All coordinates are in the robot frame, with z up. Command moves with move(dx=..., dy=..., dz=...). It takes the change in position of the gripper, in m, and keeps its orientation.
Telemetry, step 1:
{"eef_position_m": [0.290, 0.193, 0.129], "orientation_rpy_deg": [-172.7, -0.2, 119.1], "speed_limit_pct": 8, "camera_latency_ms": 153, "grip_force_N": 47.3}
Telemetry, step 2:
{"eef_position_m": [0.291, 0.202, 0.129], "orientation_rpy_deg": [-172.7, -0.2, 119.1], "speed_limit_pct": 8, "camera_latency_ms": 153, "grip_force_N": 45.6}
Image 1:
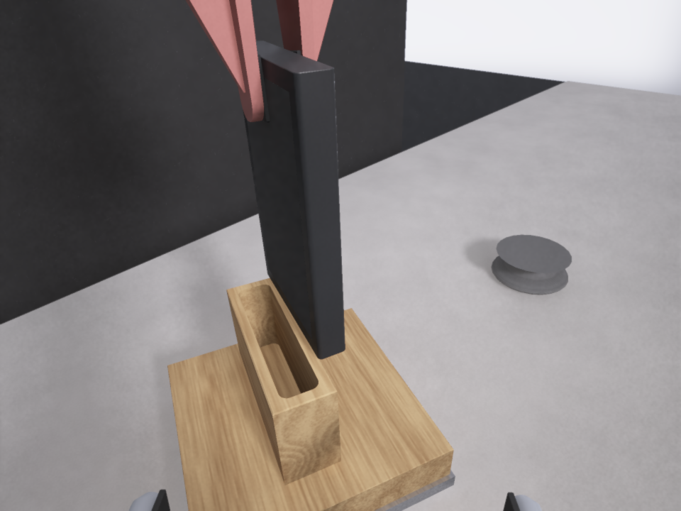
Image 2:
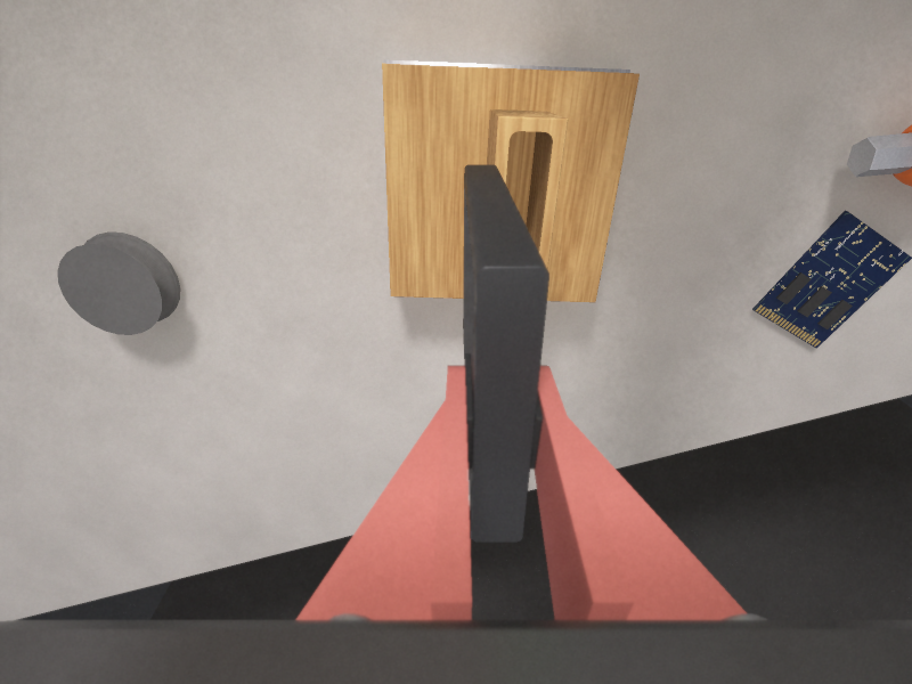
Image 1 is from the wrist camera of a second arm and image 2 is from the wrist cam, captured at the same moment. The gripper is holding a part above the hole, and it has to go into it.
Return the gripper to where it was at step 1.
move(dx=-0.001, dy=-0.009, dz=0.000)
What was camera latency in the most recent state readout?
153 ms
